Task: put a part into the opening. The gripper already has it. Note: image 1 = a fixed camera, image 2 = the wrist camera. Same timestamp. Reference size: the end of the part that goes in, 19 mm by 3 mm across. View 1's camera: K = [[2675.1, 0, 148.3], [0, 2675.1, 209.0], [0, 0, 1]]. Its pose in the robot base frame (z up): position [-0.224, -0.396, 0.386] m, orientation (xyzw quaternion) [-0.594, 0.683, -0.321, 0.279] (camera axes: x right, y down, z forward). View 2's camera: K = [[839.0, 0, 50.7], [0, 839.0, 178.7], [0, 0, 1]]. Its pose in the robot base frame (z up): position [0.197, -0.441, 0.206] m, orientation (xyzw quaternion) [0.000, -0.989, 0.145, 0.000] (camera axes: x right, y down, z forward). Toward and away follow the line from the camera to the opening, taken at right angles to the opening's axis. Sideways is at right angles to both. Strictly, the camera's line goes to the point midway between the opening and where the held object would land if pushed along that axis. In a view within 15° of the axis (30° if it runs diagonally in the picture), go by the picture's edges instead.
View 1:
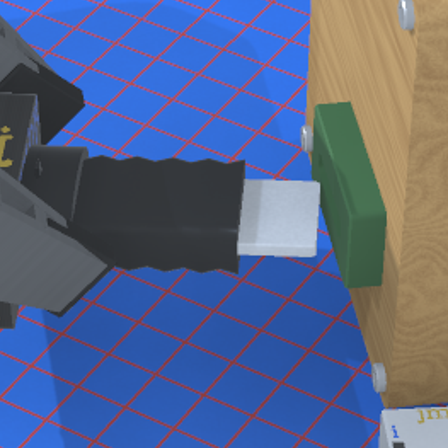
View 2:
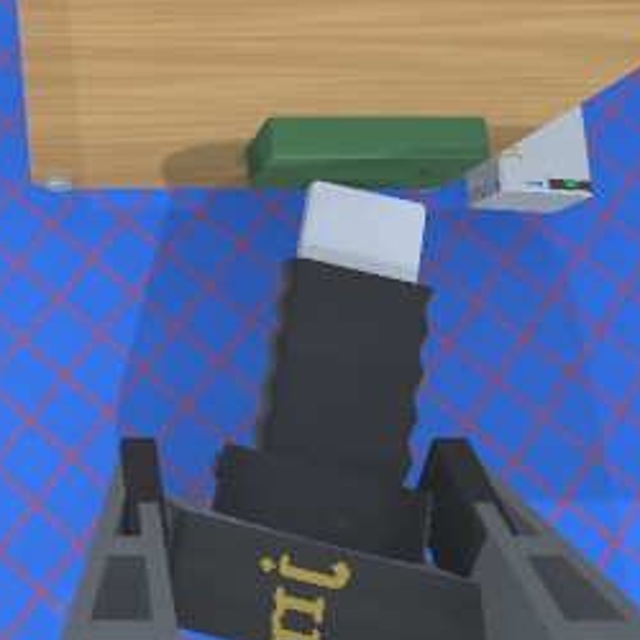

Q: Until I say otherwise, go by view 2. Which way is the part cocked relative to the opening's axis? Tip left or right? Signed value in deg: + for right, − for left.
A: 13

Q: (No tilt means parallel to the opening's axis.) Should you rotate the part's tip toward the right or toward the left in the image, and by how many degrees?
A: Toward the left, 13°

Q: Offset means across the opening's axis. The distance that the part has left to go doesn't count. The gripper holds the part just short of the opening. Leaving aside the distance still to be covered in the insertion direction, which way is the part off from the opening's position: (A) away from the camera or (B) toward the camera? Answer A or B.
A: A

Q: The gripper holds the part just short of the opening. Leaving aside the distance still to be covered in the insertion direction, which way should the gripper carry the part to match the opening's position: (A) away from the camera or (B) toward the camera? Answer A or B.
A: B

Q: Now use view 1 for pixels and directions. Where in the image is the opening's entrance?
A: (329,195)

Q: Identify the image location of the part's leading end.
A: (318,218)

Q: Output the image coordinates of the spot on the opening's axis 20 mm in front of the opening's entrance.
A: (221,205)

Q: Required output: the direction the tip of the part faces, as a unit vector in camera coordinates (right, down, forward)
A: [0.99, 0.03, -0.10]

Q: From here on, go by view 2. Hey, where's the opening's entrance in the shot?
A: (362,174)

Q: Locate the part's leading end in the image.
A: (366,194)

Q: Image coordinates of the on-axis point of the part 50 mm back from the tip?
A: (320,506)

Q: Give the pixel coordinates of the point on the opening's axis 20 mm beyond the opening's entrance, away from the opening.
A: (376,297)

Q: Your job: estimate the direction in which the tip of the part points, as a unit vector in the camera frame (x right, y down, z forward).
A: [0.23, -0.94, 0.24]

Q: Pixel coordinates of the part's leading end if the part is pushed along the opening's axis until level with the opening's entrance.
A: (365,181)

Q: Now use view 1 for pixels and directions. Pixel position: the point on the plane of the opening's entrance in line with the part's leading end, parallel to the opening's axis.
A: (330,217)
